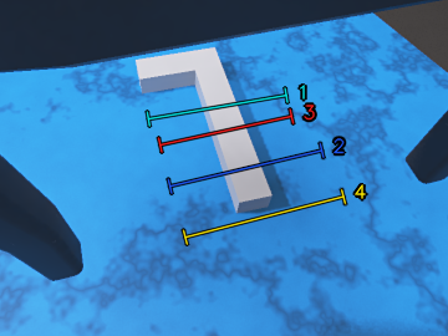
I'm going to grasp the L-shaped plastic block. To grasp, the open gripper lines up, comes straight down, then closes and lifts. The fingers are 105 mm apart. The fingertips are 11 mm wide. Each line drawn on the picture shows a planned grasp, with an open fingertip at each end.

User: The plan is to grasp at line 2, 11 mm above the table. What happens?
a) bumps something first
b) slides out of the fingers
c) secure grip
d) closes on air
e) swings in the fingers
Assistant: c
